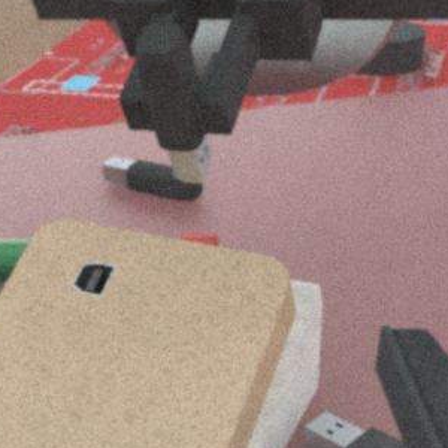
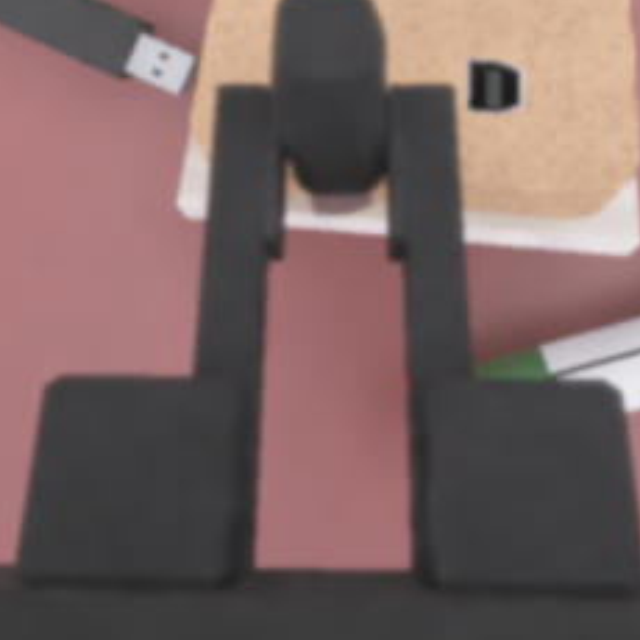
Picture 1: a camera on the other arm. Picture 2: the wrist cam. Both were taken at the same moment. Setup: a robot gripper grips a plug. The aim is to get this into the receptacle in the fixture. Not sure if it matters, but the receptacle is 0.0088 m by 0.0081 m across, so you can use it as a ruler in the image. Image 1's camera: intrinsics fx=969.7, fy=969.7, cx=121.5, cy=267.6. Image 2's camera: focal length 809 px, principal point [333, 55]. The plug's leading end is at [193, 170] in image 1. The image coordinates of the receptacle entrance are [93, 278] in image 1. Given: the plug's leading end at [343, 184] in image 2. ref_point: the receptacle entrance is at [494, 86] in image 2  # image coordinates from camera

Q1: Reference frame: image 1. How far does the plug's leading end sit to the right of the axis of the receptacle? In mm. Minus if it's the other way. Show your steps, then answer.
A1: Tip at [193, 170], receptacle at [93, 278]
Gap along the axis ≈ 17.6 mm
Pushed straight in, it lands at [206, 217]
Its miss has a component of 127.2 px right
Scale that way ≈ 4.06 px/mm
Offset = 127.2 / 4.06 = 31.3 mm
So: 31.3
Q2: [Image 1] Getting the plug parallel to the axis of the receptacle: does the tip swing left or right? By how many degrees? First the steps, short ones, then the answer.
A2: Tip at [193, 170]
30 mm back along its center line: [168, 74]
If it were straight, that would be at [166, 74]
The difference has a component of 1.6 px right
At about 4.78 px/mm, that's 1.6 / 4.78 = 0.3 mm
Its rear end leans asin(0.3 / 30) = 1° that way, so its tip points left
So: 1° right
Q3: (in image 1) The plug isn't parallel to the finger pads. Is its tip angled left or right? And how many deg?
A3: 2° left
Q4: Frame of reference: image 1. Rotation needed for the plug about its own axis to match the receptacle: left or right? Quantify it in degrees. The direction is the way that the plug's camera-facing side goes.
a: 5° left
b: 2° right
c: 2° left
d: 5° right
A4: a
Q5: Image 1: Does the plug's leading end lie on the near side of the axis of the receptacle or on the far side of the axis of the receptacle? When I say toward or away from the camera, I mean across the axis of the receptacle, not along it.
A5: Far side
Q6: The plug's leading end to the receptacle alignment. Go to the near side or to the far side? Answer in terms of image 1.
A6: Near side
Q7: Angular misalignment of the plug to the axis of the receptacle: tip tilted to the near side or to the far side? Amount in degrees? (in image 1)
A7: 1° to the far side
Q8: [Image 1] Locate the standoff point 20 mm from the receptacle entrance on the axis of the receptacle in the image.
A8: [69, 226]
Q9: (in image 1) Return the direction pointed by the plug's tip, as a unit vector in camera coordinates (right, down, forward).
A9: [0.23, 0.59, 0.77]
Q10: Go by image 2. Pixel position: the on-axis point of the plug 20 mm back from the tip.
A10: [336, 123]
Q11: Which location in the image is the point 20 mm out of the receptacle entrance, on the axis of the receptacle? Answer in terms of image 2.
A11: [515, 23]
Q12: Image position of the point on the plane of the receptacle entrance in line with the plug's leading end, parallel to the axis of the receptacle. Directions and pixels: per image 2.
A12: [346, 223]
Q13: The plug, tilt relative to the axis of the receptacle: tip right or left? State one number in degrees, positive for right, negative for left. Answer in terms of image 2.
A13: 1
